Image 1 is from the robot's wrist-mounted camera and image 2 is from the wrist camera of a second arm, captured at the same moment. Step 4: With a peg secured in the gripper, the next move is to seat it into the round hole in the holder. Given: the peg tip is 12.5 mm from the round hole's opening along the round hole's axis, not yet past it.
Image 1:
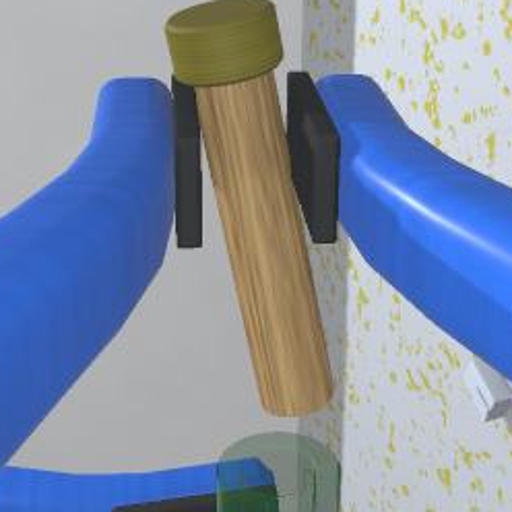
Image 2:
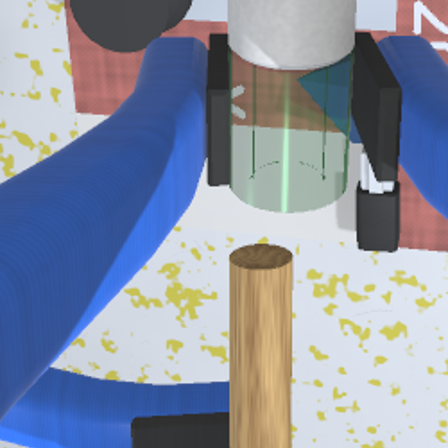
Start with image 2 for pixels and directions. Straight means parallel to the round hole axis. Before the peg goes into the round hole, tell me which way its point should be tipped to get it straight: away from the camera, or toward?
Toward
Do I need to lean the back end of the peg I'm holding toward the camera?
No.
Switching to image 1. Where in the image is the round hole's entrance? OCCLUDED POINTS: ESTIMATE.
(279,469)
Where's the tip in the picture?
(297,394)
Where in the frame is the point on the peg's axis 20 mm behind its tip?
(265,239)
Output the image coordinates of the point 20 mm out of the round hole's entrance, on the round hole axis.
(281,322)
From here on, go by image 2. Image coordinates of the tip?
(261,256)
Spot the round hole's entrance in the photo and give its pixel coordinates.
(288,180)
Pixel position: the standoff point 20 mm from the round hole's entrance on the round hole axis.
(285,308)
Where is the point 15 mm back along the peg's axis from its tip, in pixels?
(260,358)
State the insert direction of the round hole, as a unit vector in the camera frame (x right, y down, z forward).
[0.04, -0.92, -0.38]
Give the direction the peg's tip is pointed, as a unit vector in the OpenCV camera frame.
[0.02, -0.98, -0.20]
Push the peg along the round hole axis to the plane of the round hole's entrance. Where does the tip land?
(262,175)
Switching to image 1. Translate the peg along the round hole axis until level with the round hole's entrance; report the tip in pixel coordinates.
(295,485)
